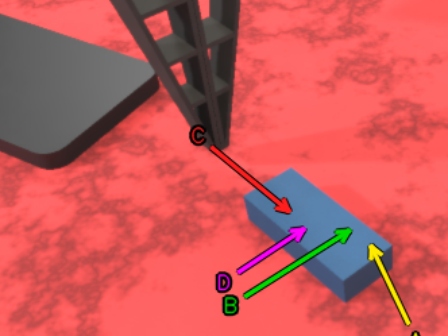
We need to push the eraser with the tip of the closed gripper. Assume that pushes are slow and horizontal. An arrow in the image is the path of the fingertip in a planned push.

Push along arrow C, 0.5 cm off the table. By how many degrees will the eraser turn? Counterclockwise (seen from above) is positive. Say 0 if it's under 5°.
0
